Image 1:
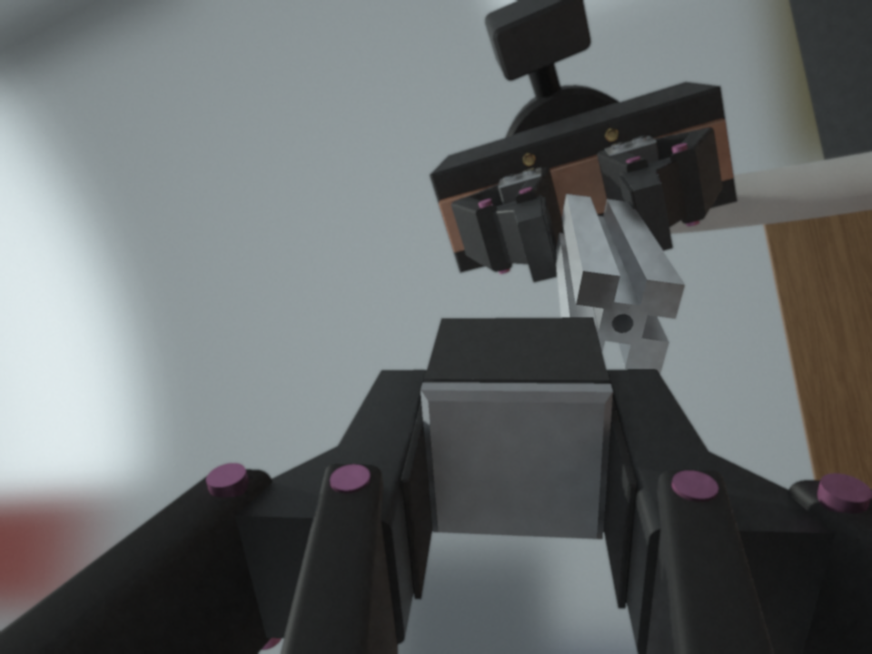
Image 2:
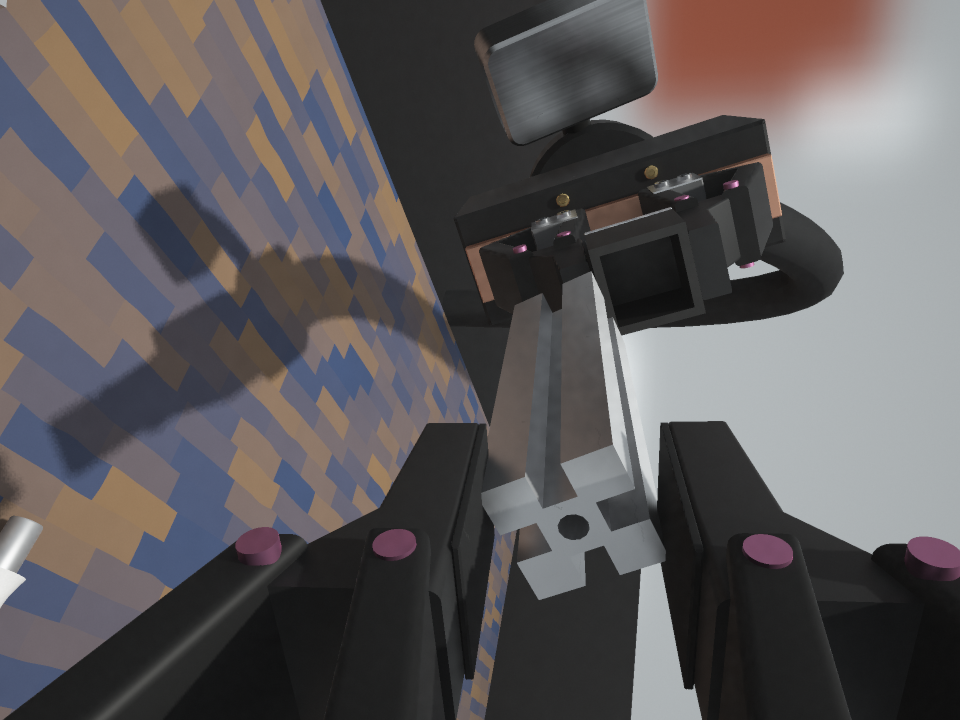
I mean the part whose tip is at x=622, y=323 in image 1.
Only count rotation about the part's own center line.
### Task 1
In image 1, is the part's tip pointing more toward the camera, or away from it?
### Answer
toward
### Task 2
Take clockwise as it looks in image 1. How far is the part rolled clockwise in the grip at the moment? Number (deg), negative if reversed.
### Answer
+23
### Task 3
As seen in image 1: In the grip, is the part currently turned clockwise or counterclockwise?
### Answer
clockwise
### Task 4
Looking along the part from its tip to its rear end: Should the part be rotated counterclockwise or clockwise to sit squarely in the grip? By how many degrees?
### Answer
23° counterclockwise
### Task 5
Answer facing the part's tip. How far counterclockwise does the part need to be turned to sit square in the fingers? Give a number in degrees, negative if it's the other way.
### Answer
+23
